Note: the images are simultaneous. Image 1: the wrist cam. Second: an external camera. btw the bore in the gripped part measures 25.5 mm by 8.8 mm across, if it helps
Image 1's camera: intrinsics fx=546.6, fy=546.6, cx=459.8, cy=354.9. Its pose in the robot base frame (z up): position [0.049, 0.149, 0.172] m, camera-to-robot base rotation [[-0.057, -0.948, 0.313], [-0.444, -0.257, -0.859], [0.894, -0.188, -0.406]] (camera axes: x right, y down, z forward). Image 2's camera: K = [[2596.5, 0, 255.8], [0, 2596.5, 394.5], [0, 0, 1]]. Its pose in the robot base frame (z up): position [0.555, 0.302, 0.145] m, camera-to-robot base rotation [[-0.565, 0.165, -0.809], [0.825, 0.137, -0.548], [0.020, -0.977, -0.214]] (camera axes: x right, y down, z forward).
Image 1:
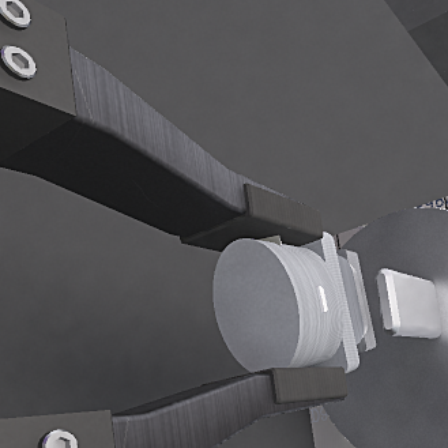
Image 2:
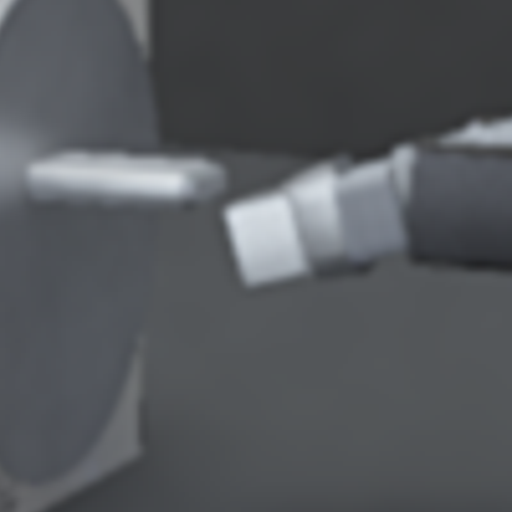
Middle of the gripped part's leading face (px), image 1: x=344, y=304
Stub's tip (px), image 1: x=384, y=301
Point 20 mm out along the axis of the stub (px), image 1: x=350, y=295
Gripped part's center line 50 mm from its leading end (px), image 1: x=282, y=307
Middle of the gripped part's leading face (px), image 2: x=251, y=241
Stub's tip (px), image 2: x=208, y=186
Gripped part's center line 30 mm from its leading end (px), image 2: x=394, y=204
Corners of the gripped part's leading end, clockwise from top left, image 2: x=225, y=209, x=255, y=194, x=276, y=271, x=247, y=290
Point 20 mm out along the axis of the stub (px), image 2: x=302, y=193
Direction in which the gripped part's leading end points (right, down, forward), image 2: [-0.95, 0.23, 0.21]
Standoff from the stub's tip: 9.5 mm
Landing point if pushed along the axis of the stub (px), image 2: x=207, y=238
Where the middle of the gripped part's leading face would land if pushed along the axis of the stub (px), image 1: x=360, y=306

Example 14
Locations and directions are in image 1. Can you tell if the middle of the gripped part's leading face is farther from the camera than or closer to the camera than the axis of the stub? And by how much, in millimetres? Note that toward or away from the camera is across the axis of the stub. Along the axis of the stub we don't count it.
Farther, 9.9 mm

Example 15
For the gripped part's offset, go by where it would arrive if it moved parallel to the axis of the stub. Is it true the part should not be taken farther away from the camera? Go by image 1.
Yes

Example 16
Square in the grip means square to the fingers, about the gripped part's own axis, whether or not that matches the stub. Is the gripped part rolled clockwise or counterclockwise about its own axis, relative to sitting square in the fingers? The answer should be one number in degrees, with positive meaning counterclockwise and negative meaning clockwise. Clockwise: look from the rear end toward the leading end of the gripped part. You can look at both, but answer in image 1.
0

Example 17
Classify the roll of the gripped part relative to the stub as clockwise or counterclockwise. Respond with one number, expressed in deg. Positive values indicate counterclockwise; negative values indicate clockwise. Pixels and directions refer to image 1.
-1

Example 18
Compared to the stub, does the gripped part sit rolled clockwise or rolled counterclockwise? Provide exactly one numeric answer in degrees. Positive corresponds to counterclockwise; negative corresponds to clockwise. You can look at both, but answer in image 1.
-1

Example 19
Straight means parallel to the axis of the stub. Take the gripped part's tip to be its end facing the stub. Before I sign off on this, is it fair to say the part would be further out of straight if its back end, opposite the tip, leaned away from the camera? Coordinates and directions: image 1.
No

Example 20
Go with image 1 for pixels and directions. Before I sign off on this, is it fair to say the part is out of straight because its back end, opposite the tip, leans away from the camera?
No
